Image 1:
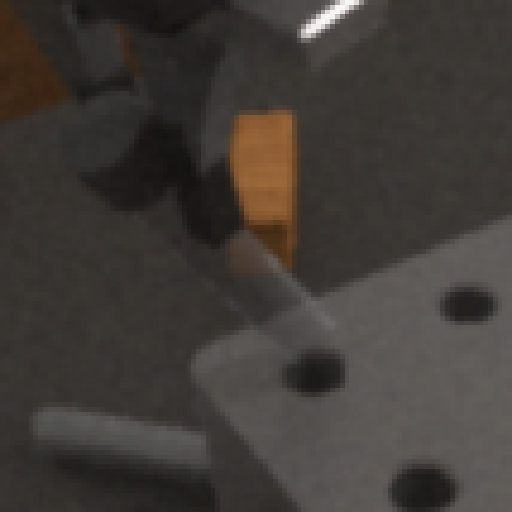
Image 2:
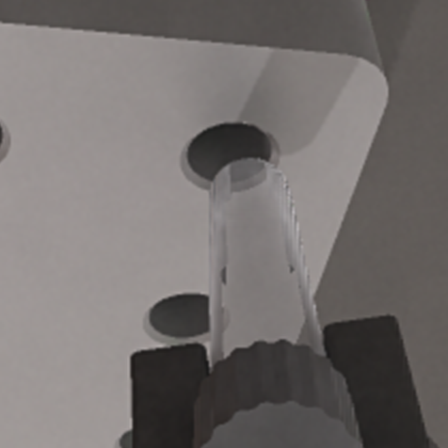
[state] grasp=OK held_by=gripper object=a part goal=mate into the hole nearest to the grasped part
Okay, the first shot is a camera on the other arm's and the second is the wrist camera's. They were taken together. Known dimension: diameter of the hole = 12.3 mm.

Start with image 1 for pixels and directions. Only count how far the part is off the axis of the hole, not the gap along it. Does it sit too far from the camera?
Yes.

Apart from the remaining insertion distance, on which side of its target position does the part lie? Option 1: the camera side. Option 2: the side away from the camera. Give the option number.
2

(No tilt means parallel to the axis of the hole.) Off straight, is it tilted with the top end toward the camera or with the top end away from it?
Top toward

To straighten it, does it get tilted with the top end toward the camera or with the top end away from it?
Top away

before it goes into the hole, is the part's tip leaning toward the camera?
no

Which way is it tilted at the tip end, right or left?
right

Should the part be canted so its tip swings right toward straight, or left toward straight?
Left
